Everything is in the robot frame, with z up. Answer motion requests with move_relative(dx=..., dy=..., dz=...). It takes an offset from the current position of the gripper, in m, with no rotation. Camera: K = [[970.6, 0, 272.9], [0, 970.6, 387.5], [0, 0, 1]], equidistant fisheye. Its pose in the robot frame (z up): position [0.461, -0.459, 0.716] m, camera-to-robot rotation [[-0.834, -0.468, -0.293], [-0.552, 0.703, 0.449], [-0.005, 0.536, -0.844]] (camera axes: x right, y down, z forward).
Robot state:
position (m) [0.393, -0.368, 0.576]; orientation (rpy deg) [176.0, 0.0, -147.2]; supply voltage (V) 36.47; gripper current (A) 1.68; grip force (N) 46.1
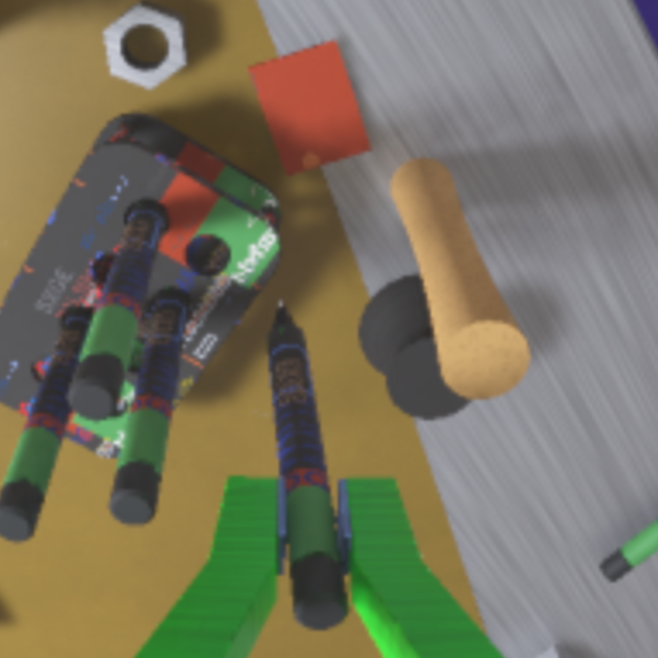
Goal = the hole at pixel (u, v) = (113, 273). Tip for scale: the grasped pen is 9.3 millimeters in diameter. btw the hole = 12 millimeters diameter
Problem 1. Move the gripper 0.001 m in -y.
move_relative(dx=0.000, dy=-0.001, dz=0.000)

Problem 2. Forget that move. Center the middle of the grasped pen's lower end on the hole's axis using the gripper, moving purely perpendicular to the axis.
move_relative(dx=0.039, dy=0.020, dz=0.000)
